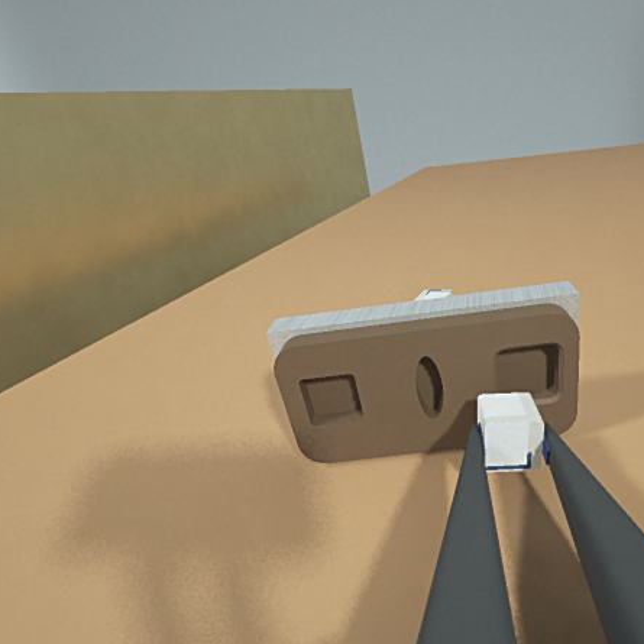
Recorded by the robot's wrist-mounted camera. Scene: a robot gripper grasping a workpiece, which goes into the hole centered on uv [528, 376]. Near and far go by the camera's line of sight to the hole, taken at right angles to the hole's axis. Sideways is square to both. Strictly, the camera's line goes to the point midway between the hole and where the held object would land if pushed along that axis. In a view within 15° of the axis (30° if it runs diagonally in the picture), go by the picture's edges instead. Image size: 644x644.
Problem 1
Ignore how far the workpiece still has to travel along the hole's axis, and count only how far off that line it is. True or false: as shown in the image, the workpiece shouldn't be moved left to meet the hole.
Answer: True
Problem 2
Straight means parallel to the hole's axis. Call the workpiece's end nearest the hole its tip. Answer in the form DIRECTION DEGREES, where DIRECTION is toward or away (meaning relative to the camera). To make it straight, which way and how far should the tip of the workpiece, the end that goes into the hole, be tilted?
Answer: toward 3
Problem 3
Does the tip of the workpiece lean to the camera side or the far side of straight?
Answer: It leans to the far side, by 3°.
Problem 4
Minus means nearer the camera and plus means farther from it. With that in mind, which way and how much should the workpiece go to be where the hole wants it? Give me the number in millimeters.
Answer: -7.4 mm
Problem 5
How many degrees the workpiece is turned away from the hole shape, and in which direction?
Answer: 5° clockwise
